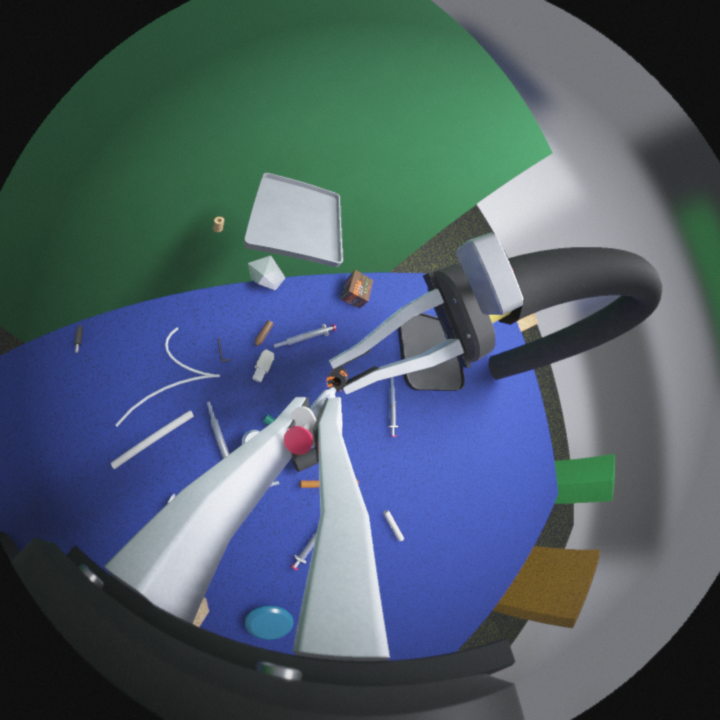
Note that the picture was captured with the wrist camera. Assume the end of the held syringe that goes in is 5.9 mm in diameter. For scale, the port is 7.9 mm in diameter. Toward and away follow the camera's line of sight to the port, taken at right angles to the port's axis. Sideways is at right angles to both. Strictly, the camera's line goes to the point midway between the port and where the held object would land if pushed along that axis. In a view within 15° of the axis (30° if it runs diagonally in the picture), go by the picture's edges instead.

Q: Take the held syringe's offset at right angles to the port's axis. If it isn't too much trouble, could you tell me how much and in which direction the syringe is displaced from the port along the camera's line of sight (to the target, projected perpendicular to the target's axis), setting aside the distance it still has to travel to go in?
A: 4.4 mm away from the camera

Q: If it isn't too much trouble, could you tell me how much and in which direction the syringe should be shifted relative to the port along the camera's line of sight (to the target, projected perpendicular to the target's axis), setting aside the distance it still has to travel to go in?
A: 4.4 mm toward the camera

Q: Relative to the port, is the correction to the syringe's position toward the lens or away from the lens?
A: Toward the lens

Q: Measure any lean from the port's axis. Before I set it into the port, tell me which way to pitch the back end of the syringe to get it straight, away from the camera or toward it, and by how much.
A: Away from the camera by 5.4°
